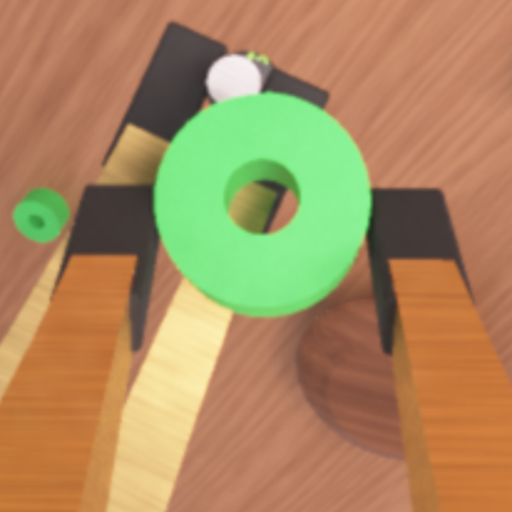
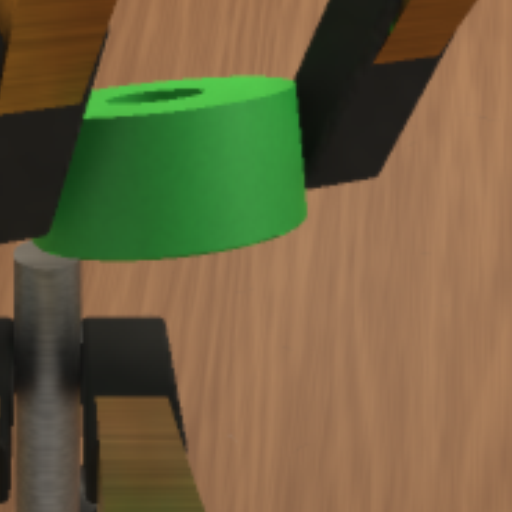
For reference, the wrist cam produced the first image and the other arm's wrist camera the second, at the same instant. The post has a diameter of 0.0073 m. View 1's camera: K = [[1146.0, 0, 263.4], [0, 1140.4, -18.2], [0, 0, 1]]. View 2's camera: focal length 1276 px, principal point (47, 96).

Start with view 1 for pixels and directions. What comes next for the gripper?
Swing the grasped component's back end 15° down in the image, pivoting on its leading end. Shift the grasped component 4 mm left and 17 mm up in the image. Then push it straight on.
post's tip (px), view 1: (234, 82)
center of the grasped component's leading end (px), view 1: (264, 214)
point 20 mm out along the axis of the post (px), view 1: (227, 77)
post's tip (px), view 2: (47, 253)
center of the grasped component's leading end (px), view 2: (168, 226)
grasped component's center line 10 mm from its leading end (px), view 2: (157, 121)
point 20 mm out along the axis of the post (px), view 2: (47, 75)
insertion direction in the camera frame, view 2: [0.00, 0.94, 0.33]
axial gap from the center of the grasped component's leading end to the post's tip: 10 mm
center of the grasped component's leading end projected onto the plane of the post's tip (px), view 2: (165, 318)
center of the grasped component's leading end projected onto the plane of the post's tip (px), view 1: (265, 208)
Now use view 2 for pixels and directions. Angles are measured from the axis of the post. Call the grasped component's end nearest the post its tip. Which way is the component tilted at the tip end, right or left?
Right
